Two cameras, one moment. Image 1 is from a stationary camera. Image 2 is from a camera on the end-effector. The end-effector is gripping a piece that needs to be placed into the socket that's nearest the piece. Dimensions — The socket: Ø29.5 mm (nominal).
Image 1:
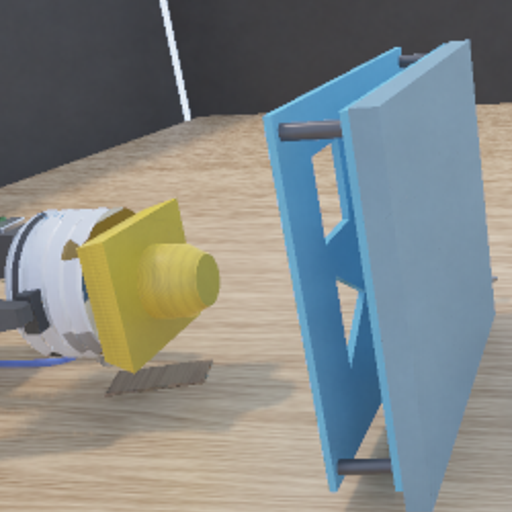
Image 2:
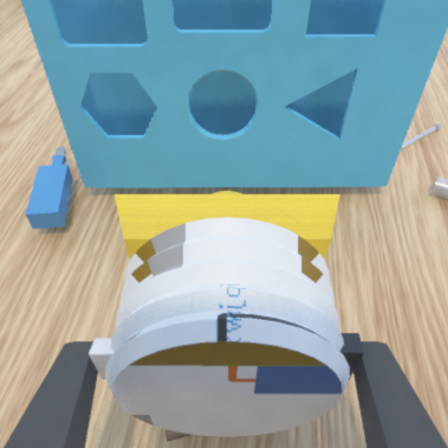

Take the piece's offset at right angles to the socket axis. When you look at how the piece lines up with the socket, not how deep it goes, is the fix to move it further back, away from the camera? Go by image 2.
No

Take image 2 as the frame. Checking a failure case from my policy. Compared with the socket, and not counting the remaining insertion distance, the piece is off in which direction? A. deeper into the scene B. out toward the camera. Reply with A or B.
A
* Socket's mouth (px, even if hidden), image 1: (376, 266)
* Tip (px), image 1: (208, 279)
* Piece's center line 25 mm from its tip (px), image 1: (146, 281)
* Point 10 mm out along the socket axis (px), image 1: (350, 267)
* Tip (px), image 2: (226, 214)
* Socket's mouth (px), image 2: (222, 107)
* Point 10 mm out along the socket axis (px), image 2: (222, 119)
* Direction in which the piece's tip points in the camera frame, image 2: [0.00, -0.78, 0.63]
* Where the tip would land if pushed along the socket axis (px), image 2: (225, 112)
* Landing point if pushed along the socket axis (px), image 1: (376, 272)

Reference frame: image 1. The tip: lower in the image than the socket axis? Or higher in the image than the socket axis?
Lower

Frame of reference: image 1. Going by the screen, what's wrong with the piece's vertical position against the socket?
It's low
